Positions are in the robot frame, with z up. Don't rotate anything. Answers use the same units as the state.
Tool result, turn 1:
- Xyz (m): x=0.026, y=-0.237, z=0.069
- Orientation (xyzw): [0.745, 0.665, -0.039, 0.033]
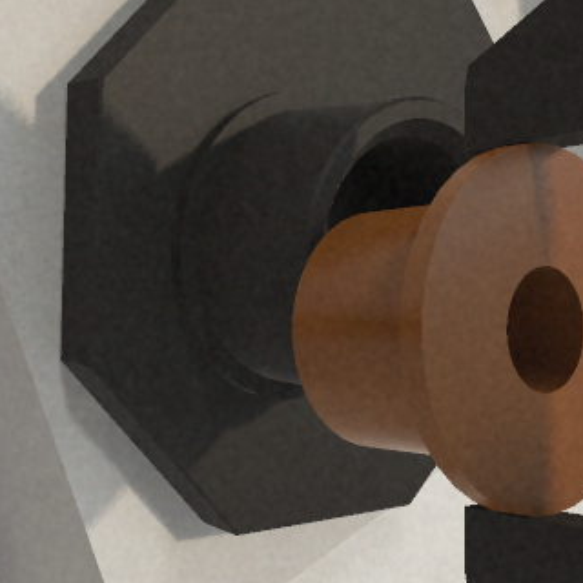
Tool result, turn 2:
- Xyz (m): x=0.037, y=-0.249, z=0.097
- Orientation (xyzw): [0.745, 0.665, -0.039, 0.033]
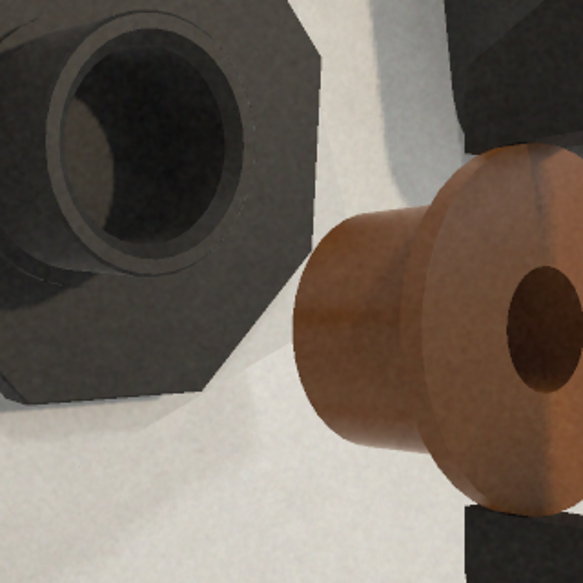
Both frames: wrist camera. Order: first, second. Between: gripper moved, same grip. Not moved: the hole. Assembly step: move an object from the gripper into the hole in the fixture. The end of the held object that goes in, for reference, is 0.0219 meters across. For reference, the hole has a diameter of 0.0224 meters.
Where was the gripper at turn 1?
x=0.026, y=-0.237, z=0.069

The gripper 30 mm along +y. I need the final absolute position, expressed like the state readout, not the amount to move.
x=0.037, y=-0.219, z=0.097
